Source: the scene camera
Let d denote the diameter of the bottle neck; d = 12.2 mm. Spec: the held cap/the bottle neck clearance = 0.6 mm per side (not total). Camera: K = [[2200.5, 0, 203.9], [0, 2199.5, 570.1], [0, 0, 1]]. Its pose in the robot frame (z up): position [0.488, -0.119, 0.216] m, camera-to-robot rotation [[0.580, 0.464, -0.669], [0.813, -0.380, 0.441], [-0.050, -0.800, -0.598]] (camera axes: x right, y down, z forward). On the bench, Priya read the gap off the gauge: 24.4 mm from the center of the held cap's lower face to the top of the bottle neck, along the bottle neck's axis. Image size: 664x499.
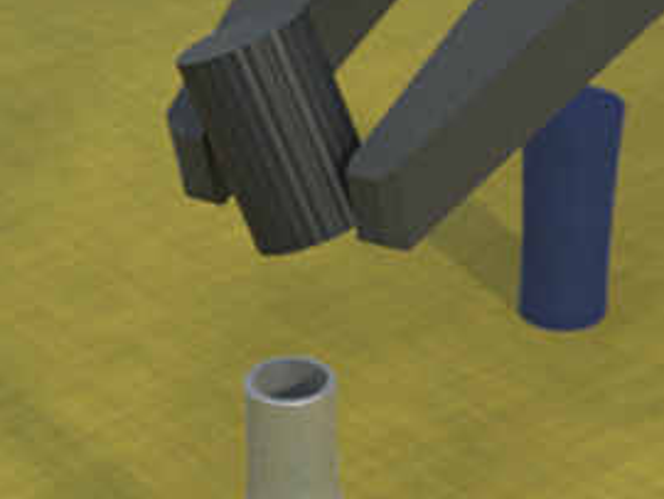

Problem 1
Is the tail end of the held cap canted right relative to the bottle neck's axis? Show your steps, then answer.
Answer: Leading end at [320, 223]
20 mm back along its center line: [257, 75]
If it were straight, that would be at [317, 72]
The difference has a component of 60.0 px left
At about 8.39 px/mm, that's 60.0 / 8.39 = 7.2 mm
Its tail end leans asin(7.2 / 20) = 21° that way, so its leading end points right
Final answer: No
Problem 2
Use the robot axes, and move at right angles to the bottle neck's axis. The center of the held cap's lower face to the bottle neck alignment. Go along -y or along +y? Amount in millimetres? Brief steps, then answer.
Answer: Move right ≈ -4.4 mm, along [0.60, 0.80, 0.00]
Move to the far side ≈ 3.2 mm, along [-0.80, 0.60, 0.00]
y: -4.4 × 0.8 + 3.2 × 0.6 = -1.6 mm
Final answer: 1.6 mm -y
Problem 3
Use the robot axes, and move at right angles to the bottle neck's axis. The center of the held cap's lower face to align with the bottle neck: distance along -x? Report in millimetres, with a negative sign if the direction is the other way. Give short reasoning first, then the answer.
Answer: Move right ≈ -4.4 mm, along [0.60, 0.80, 0.00]
Move to the far side ≈ 3.2 mm, along [-0.80, 0.60, 0.00]
x: -4.4 × 0.6 + 3.2 × -0.8 = -5.2 mm
Final answer: 5.2
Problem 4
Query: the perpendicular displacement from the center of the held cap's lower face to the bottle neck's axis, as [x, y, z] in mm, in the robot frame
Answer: [-5.2, -1.6, 0.0]
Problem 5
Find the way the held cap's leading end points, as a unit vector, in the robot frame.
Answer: [0.36, 0.18, -0.92]
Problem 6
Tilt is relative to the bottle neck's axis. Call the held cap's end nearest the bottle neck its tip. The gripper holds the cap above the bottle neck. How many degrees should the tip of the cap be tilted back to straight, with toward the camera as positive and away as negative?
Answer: -11°
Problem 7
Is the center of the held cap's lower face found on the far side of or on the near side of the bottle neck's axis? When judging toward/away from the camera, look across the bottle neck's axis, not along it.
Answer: Near side
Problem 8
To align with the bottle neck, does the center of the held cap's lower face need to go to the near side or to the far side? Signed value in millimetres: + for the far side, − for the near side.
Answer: 3.2
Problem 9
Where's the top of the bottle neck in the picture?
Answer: [289, 379]
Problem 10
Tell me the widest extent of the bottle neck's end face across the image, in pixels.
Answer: 92
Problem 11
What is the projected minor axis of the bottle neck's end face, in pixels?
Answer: 49
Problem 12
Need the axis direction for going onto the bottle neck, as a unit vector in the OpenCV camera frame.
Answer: [0.05, 0.80, 0.60]
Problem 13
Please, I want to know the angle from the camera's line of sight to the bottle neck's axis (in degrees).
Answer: 58
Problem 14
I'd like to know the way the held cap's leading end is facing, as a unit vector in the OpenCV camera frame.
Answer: [0.40, 0.83, 0.38]
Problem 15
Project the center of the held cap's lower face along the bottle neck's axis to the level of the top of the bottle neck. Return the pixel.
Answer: [323, 391]
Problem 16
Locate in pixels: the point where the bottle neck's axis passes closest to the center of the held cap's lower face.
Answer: [284, 212]
